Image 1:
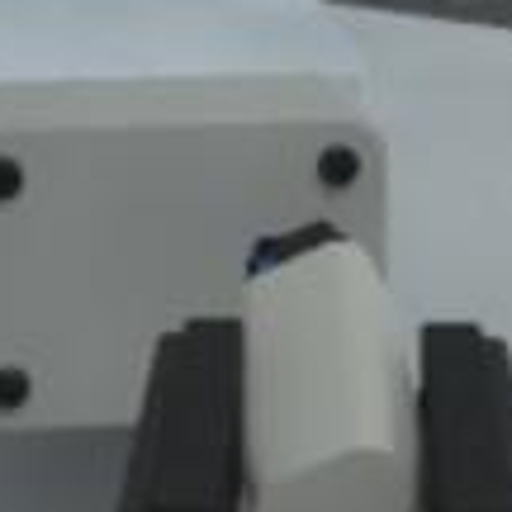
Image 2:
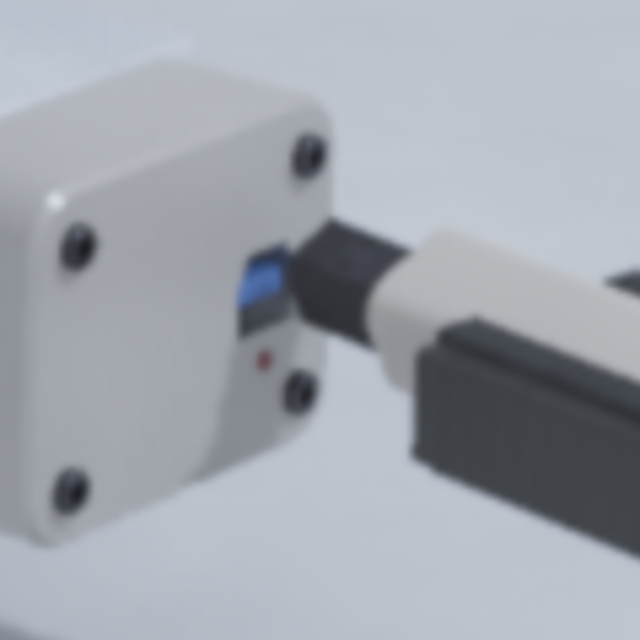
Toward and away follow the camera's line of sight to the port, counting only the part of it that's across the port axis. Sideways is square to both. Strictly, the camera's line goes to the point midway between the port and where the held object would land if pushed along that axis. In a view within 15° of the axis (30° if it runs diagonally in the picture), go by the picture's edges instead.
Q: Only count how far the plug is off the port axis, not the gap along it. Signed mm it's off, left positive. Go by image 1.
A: -3.0 mm
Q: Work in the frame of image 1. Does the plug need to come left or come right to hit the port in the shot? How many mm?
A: Left, 3.0 mm
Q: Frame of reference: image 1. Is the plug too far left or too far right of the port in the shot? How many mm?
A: Right, 3.0 mm
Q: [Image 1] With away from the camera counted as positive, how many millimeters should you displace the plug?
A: 1.8 mm
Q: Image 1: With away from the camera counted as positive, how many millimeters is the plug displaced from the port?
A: -1.8 mm
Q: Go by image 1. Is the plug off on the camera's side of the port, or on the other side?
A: the camera's side
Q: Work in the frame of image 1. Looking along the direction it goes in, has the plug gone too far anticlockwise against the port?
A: Yes
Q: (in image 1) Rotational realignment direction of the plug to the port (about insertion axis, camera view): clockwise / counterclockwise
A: clockwise
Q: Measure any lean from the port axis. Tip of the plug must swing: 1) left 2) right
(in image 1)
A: 1
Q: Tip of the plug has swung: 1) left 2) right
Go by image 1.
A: 2
